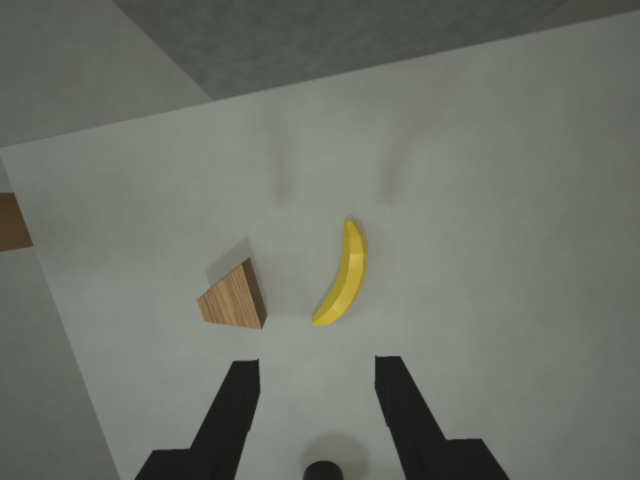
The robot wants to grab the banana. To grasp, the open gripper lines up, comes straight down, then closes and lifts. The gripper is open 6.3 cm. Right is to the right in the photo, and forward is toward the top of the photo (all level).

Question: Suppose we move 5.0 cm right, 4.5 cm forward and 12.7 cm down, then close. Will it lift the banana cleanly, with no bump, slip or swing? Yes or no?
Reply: Yes

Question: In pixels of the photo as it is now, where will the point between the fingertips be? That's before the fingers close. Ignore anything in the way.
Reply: (367, 249)

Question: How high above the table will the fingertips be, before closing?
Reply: 0.7 cm
